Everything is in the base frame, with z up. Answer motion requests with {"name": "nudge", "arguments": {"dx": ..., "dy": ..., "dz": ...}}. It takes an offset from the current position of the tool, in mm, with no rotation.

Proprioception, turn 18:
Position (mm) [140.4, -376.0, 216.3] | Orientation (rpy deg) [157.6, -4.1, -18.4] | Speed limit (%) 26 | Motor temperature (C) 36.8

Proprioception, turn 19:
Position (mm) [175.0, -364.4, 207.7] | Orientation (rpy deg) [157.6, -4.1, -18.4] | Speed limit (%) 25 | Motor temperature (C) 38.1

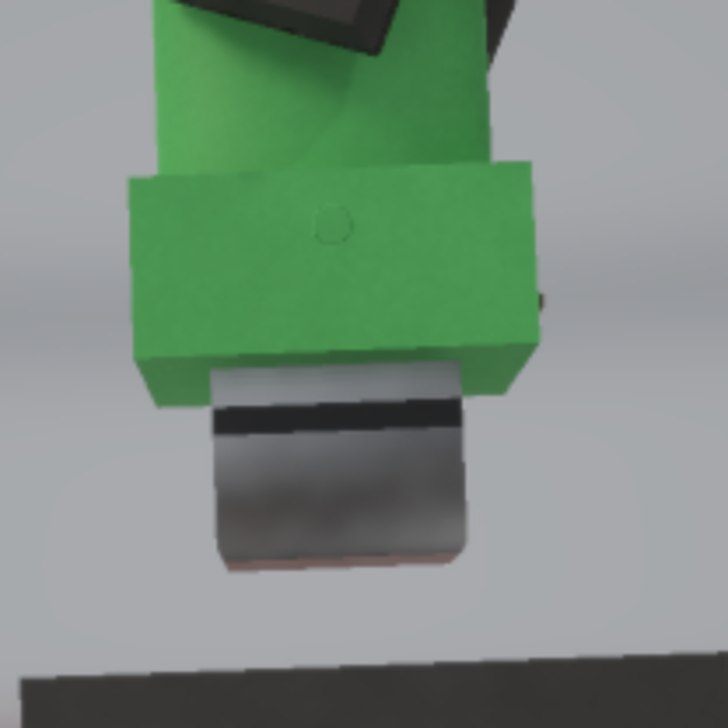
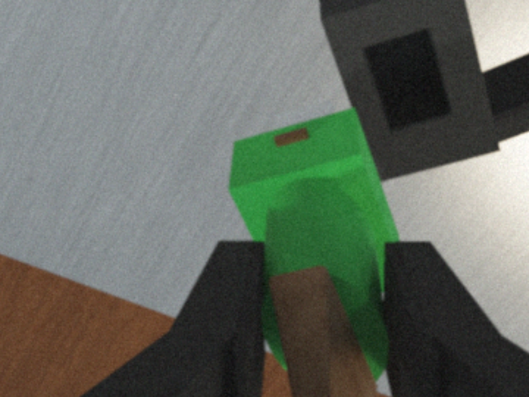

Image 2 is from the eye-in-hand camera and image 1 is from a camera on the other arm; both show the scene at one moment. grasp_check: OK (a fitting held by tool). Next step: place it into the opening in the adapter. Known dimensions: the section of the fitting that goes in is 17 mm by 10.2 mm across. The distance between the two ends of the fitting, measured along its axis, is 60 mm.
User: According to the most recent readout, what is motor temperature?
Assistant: 38.1 C
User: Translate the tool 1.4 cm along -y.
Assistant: {"name": "nudge", "arguments": {"dx": 0.0, "dy": -14.0, "dz": 0.0}}
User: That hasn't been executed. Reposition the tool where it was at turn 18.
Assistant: {"name": "nudge", "arguments": {"dx": -34.6, "dy": -11.6, "dz": 8.6}}
